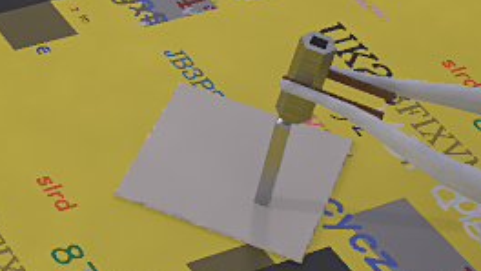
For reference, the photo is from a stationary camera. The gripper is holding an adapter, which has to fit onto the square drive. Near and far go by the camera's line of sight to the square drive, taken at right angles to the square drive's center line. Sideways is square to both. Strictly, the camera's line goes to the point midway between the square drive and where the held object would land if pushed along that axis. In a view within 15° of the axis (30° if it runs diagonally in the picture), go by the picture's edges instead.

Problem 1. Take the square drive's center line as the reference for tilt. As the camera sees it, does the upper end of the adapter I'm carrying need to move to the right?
No
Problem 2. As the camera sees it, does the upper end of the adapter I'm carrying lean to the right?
Yes
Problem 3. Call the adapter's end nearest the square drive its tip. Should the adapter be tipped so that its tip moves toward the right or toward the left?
Its tip should move toward the right.
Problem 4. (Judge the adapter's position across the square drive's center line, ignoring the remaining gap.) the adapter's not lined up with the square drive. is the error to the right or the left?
to the right
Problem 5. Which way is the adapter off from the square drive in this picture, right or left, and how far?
Right, 2.3 mm
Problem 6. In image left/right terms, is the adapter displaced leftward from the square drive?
No
